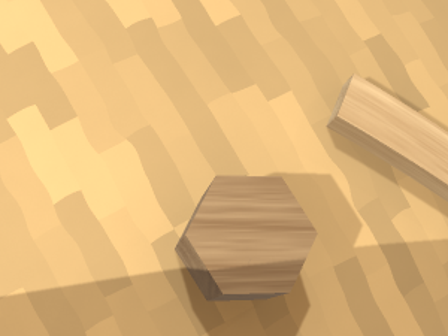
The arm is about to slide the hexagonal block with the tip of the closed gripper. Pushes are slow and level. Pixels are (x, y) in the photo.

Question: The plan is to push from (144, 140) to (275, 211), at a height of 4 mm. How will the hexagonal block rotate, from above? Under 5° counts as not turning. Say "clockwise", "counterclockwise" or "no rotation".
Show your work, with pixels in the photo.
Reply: In the photo, it goes mostly right.
The center of mass is at (243, 241). Projected to the push's height, it's at (236, 246).
The push's line passes above the center of mass.
Pushing right, above the center of mass, turns it clockwise.
Answer: clockwise
